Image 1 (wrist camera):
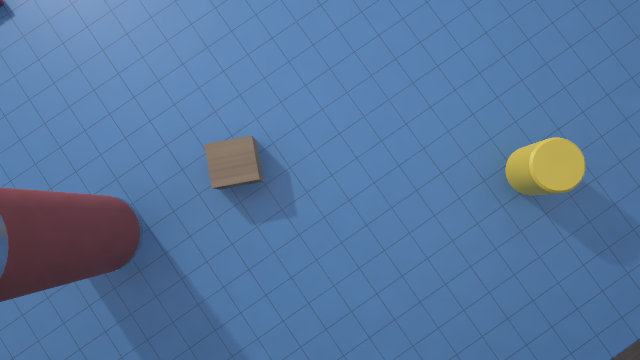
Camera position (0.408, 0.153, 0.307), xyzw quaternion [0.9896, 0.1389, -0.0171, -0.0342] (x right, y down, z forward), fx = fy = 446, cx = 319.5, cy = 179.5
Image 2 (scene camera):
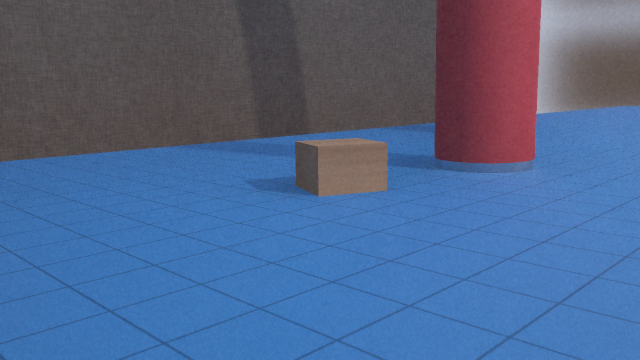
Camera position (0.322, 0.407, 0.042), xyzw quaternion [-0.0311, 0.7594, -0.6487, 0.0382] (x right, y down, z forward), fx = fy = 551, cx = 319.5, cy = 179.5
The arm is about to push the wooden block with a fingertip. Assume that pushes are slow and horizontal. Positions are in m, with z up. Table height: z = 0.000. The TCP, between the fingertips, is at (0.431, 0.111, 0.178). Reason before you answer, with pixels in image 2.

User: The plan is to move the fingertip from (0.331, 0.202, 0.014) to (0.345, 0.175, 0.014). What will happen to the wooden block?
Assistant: Center of mass: (339, 165)
Path: (350, 168) to (321, 160)
Looking along the push, its line passes 0.010 m left of the center of mass.
Pushing on the left turns it clockwise.
Answer: It slides, and turns clockwise by about 25° (seen from above).
